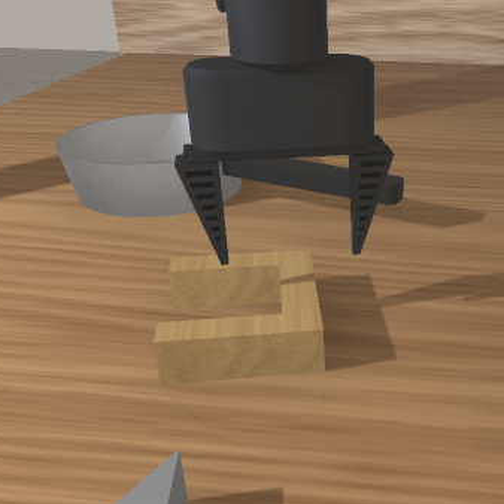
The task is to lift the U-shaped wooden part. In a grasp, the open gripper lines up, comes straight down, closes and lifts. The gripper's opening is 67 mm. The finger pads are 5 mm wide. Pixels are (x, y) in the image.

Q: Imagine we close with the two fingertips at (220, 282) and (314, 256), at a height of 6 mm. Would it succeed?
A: No.
